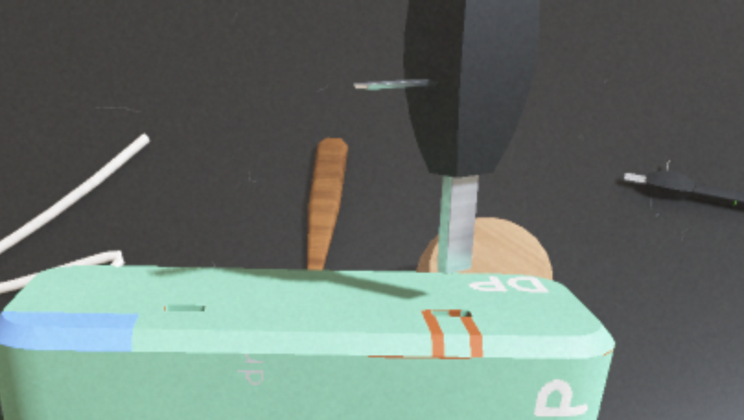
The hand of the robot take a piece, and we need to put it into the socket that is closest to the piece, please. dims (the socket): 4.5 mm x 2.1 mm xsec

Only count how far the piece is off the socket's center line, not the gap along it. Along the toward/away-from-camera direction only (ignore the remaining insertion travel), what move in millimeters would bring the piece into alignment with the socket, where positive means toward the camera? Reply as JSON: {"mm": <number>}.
{"mm": 4}

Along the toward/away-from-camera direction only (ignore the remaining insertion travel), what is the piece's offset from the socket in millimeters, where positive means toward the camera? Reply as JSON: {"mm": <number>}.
{"mm": -4}

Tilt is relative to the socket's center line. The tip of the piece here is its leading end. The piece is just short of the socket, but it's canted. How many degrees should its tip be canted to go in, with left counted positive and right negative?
+3°

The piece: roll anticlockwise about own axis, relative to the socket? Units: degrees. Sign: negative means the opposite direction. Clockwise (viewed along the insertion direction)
33

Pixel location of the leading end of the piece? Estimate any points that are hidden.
(453, 270)

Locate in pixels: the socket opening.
(451, 313)

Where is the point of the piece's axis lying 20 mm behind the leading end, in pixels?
(468, 72)

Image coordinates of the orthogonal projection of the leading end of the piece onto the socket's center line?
(455, 279)

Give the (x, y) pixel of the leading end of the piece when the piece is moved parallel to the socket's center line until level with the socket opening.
(449, 302)
